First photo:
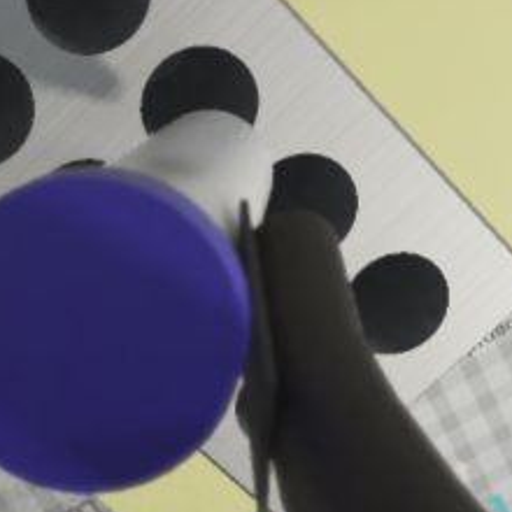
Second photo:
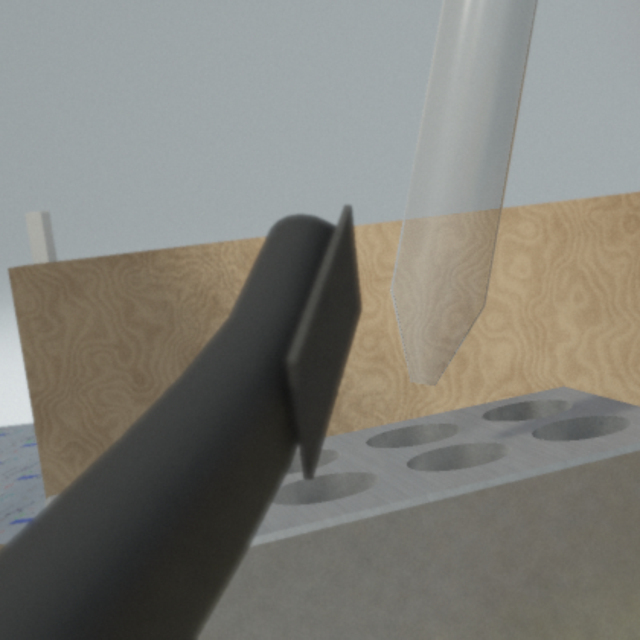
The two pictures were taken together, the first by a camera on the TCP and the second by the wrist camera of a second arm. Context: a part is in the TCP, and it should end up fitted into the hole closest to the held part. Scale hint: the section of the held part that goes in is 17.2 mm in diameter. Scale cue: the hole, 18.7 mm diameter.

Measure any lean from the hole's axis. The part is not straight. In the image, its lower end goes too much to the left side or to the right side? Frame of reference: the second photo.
left
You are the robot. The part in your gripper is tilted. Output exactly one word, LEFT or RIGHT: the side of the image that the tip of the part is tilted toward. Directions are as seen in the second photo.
LEFT
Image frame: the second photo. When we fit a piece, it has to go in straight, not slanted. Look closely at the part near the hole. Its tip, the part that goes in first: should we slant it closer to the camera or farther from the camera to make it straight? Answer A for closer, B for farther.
B
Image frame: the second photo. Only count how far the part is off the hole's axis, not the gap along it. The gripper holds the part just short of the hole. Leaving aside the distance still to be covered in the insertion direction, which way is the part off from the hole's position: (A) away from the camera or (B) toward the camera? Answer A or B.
A
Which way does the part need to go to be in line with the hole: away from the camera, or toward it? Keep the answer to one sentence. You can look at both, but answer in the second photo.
It needs to go toward the camera.
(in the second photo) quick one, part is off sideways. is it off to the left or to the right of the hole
to the left
